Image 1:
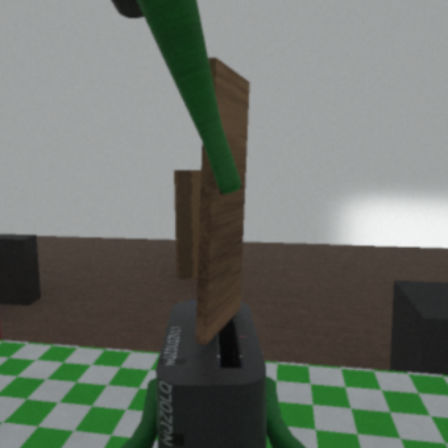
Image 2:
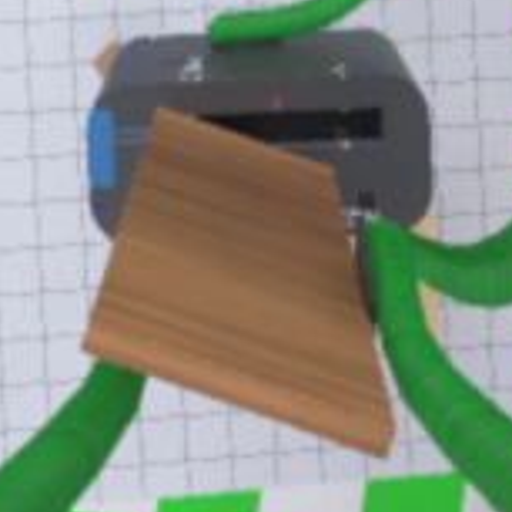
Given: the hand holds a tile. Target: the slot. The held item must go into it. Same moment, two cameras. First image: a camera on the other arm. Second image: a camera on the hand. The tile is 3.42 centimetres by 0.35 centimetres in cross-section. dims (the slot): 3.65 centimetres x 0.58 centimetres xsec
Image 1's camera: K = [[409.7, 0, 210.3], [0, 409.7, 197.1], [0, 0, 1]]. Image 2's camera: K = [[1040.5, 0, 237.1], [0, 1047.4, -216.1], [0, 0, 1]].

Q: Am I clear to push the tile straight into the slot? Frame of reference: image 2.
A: No. Swing the tile's back end 3 degrees away from the viewer, pivoting on its leading end. Twist it 22 degrees anticlockwise, as seen from its back end. Move the tile 8 mm to the right and 2 mm toward the viewer. Then push it straight in.

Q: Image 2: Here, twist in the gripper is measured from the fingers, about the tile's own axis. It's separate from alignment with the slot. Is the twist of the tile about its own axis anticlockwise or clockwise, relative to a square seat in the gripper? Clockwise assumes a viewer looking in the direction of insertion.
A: clockwise
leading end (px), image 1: (220, 324)
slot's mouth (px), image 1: (227, 338)
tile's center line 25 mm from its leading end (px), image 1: (223, 251)
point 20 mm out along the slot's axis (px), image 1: (227, 276)
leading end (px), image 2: (241, 145)
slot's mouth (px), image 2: (284, 129)
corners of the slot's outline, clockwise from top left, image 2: (186, 118), (381, 109), (383, 140), (187, 149)
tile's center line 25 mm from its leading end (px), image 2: (240, 192)
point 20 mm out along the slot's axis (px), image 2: (289, 169)
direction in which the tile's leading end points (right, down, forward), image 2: [0.01, 0.04, 1.00]
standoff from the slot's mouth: 1 mm
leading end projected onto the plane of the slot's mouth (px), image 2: (241, 142)
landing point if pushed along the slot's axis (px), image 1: (220, 328)
